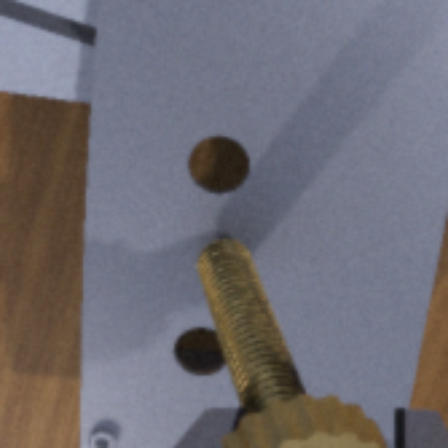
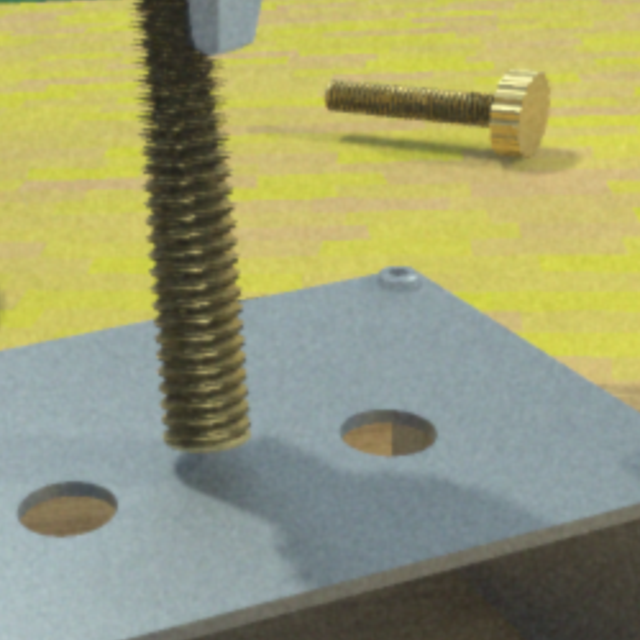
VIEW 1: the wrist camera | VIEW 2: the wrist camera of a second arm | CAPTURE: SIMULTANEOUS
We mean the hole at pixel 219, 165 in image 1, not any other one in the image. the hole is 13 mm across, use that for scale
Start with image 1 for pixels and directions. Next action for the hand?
Tilt the held bolt's back end 12 degrees left and 3 degrees closer to the camera, pivoting on its tip. Move the held bolt 3 mm left and 21 mm closer to the camera. Then guide it straight in.
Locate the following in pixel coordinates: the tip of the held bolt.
[223, 261]
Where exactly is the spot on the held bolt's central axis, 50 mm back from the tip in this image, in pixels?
[275, 405]
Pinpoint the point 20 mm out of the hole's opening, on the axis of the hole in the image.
[215, 202]
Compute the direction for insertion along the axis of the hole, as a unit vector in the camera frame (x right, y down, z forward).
[-0.13, -0.40, 0.91]
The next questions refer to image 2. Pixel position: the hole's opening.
[67, 508]
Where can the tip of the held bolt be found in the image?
[207, 439]
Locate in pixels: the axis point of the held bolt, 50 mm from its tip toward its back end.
[178, 53]
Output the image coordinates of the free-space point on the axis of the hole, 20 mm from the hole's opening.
[52, 367]
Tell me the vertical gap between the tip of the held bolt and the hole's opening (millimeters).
3 mm
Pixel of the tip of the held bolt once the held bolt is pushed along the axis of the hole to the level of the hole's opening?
[208, 462]
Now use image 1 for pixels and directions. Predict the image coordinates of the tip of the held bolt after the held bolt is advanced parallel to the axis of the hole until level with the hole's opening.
[224, 255]
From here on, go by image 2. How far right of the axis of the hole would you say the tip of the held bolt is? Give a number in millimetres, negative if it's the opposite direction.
19
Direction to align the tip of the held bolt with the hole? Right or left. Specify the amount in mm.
Left, 19 mm
